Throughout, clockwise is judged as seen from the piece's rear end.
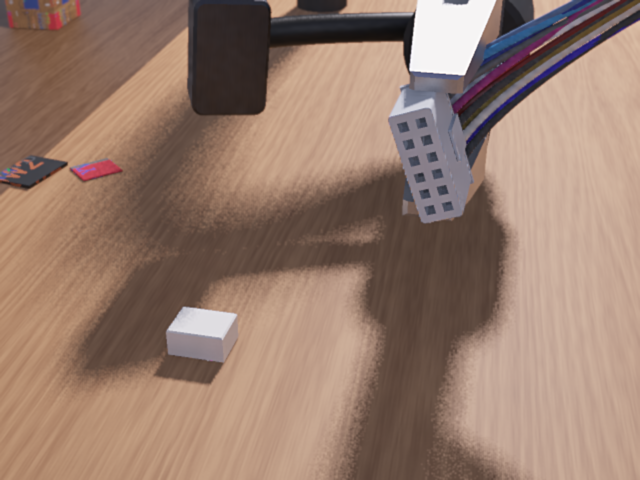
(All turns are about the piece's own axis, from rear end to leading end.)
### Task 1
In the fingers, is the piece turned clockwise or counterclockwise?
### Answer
Clockwise
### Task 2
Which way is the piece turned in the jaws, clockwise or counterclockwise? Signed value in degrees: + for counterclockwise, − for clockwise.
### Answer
-20
